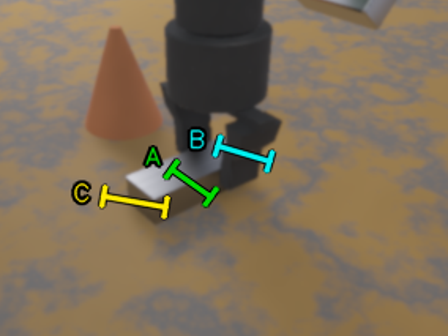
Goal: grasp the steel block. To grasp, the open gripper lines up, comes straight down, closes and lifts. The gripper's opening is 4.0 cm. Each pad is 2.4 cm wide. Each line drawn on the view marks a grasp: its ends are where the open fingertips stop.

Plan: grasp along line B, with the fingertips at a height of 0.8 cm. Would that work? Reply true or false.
false
